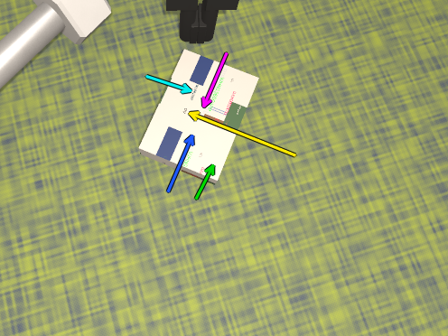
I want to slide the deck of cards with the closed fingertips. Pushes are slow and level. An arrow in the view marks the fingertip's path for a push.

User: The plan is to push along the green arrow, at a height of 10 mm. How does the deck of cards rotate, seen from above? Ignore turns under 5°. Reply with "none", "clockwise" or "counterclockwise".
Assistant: counterclockwise
